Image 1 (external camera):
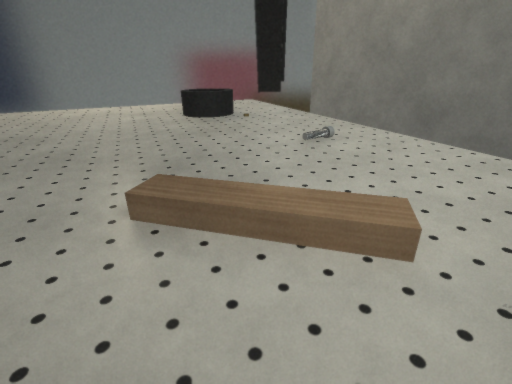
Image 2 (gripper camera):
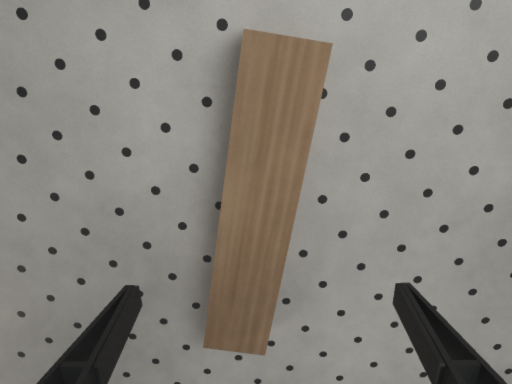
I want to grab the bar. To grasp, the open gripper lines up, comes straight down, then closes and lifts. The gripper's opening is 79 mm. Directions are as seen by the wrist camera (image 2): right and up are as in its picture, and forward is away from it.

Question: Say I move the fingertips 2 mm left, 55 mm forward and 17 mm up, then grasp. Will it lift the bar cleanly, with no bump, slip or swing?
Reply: No

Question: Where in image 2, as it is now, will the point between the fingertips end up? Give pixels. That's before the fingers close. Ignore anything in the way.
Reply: [259, 223]

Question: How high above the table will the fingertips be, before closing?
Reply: 24 mm

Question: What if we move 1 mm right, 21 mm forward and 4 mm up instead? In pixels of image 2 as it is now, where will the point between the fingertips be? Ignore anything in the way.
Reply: [266, 266]

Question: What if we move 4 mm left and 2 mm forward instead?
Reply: [253, 292]

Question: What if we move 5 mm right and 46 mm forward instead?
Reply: [273, 264]

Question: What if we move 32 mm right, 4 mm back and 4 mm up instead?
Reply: [372, 284]

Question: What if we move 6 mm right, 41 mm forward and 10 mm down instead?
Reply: [277, 291]

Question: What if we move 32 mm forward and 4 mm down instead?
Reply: [264, 280]

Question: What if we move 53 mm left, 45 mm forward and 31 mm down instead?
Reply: [141, 335]
